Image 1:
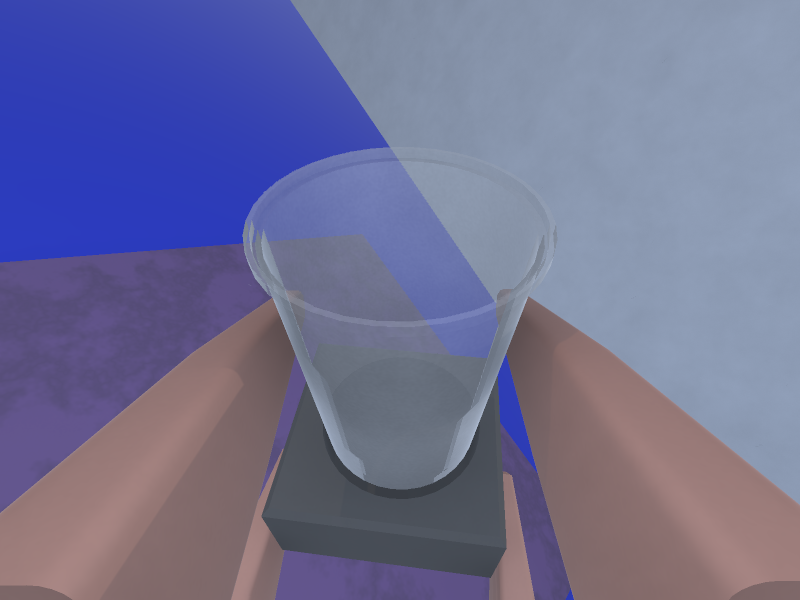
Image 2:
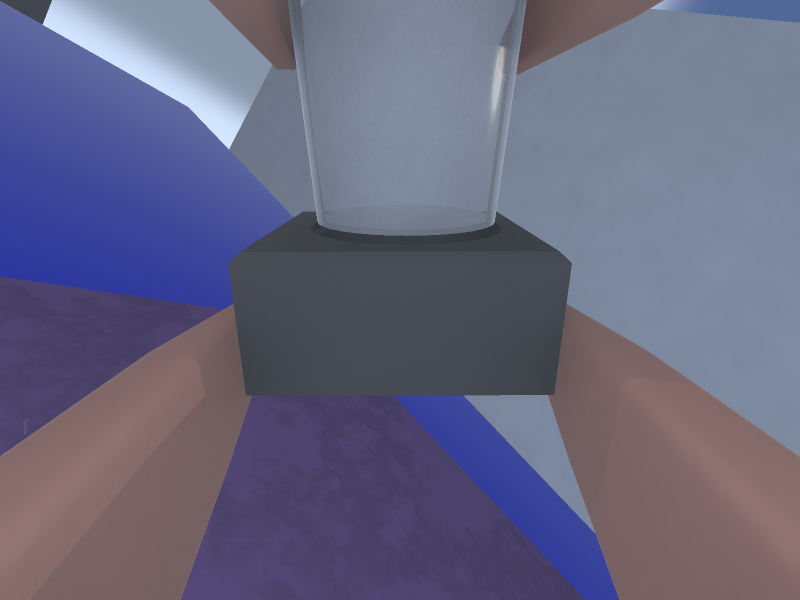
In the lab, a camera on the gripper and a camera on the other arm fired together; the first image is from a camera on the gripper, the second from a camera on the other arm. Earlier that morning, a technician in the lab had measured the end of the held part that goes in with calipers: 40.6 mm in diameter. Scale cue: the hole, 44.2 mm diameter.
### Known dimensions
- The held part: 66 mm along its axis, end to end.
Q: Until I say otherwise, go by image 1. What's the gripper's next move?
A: It's lined up and straight, so push it straight in.
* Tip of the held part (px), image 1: [401, 416]
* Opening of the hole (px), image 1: [401, 418]
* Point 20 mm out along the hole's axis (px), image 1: [400, 377]
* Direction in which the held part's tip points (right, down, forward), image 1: [0.01, 0.72, 0.70]
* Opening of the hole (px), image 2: [405, 225]
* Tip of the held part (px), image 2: [405, 219]
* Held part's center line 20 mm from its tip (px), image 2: [406, 127]
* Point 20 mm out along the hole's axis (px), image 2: [406, 134]
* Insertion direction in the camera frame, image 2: [0.00, 0.94, 0.33]
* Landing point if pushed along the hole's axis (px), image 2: [405, 225]
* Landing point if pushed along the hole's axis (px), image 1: [401, 418]
